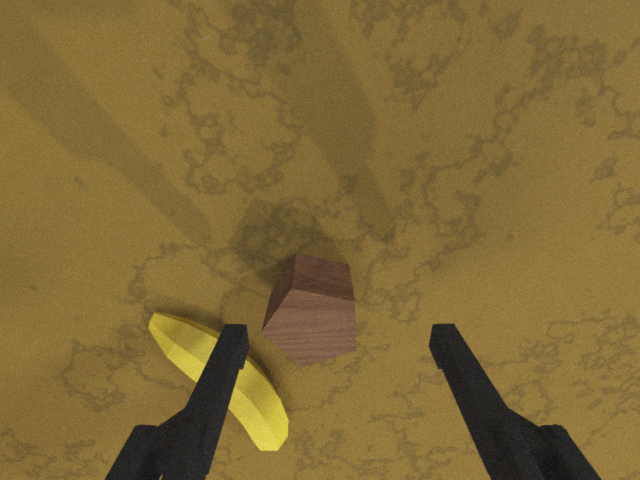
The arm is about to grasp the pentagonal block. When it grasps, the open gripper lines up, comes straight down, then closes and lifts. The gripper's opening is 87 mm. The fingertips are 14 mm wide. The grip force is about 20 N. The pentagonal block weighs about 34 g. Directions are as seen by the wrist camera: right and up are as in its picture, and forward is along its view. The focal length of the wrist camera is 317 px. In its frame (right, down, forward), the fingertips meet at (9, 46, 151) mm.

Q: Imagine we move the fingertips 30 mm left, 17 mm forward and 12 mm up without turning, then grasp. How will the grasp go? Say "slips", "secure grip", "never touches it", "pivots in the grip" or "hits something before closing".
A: secure grip

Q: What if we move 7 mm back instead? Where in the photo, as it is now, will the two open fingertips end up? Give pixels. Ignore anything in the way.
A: (244, 340) and (435, 340)
